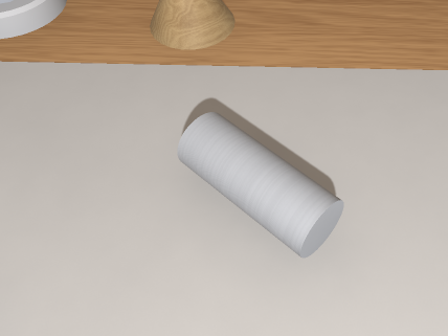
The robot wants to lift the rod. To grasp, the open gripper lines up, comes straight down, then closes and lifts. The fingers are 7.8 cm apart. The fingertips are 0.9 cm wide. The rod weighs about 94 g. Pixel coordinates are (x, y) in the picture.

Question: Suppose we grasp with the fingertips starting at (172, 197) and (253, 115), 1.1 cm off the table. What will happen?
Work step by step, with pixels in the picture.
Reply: Way in: clear.
The fingers overlap it by 2.7 cm from their tips.
Width at the pads: 3.8 cm
Once gripped, the pads press on it about 10° from head-on.
Weight: about 94 g
Center of mass: (258, 180), 3.8 cm horizontally from the middle of where it's gripped
The pads can hold that.
Answer: It's held firmly, and lifts cleanly.
